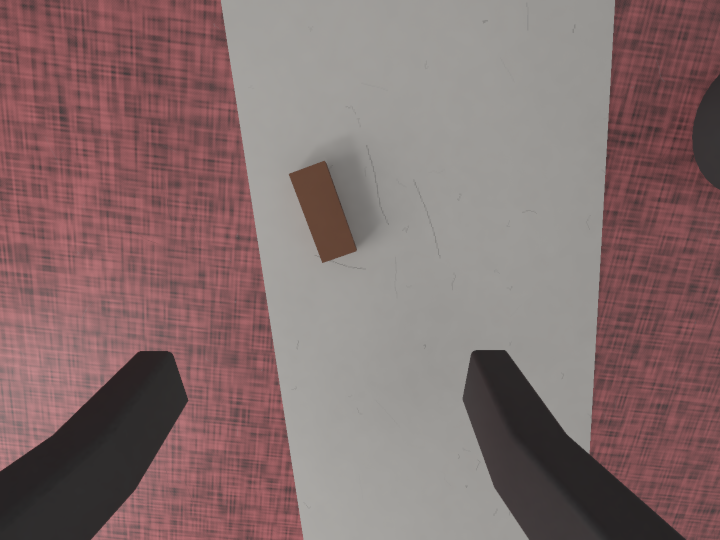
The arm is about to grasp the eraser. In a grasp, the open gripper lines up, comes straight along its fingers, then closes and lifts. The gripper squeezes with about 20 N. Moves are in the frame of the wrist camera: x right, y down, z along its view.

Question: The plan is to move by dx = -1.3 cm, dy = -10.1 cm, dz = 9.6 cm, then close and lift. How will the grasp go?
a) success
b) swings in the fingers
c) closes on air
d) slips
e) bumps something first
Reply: c

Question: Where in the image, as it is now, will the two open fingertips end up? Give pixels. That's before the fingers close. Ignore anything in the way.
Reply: (250, 144) and (387, 143)

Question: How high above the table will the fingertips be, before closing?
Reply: 2.0 cm

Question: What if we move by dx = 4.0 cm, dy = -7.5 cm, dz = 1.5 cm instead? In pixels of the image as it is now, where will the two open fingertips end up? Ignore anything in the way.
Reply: (331, 128) and (575, 127)

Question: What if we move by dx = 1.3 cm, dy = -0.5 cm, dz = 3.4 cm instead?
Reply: (265, 334) and (471, 333)

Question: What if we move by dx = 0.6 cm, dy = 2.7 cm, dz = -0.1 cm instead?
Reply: (199, 479) and (488, 478)

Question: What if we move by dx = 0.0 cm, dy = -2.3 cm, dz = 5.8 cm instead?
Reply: (251, 284) and (424, 283)

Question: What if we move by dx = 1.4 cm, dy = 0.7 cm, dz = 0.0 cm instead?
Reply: (232, 404) and (517, 403)

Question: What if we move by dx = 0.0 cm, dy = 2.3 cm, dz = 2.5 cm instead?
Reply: (220, 418) and (443, 418)

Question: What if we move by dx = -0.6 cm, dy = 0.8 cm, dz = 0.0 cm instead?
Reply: (160, 407) and (445, 406)

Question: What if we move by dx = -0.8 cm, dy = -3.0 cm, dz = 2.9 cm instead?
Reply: (202, 270) and (417, 269)
